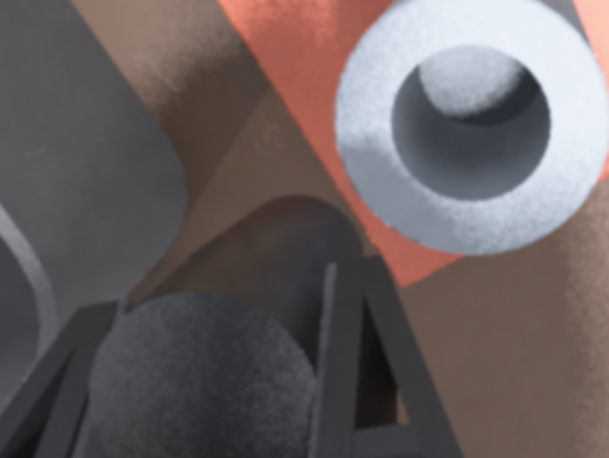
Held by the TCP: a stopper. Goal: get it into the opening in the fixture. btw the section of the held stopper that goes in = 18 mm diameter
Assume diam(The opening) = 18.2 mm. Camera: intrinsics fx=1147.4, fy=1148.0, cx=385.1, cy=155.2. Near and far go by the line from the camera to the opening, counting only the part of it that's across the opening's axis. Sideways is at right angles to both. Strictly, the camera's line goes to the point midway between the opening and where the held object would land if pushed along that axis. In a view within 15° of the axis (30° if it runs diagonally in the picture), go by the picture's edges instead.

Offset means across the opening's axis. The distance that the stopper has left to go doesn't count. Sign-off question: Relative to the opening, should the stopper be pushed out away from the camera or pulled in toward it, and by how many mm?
In toward the camera, 20.3 mm

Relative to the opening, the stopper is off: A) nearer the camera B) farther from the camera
B

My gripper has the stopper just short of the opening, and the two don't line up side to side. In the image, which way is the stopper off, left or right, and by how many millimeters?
Left, 12.1 mm

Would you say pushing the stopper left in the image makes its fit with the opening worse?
Yes

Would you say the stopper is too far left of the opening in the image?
Yes
